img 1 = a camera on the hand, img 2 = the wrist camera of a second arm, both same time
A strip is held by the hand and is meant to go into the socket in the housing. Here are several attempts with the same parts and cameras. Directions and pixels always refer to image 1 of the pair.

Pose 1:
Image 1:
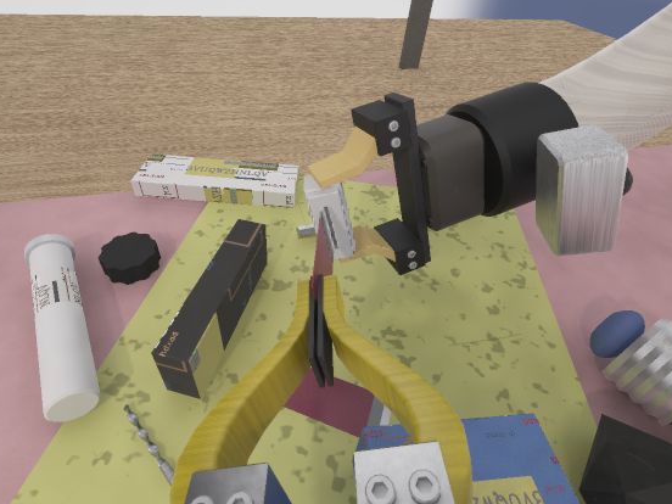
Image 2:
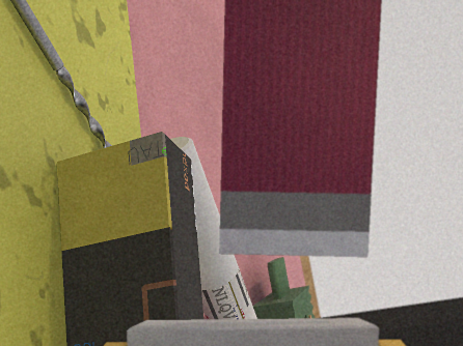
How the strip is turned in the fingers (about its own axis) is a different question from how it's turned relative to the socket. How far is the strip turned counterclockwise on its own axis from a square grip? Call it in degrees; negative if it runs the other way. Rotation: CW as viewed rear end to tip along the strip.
0.2

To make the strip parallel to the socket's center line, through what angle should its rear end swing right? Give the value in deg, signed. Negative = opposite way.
3.1

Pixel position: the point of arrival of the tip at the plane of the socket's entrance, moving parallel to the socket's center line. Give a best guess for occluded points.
(327, 217)

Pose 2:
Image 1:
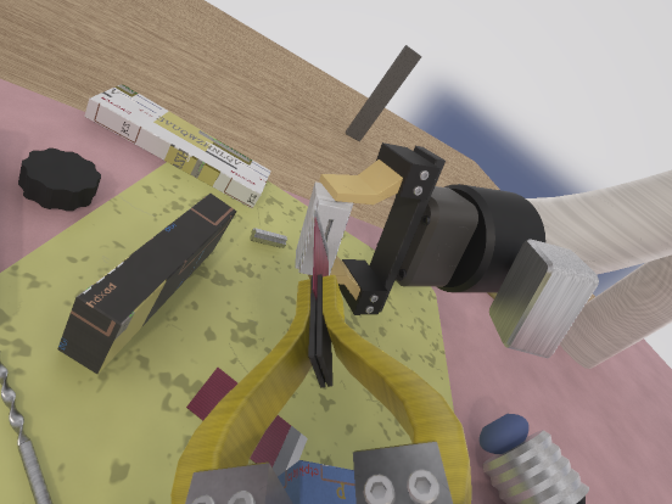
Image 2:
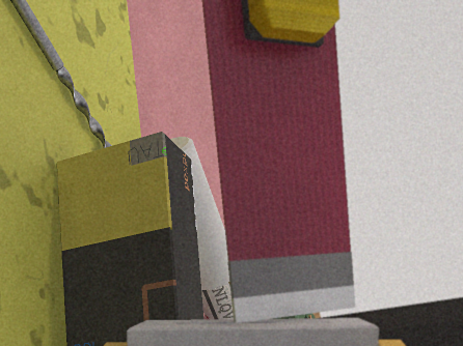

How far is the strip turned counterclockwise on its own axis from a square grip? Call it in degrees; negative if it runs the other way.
0.0

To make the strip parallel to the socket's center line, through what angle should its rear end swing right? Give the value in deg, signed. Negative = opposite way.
3.2

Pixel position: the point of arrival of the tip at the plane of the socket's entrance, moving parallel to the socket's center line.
(321, 227)
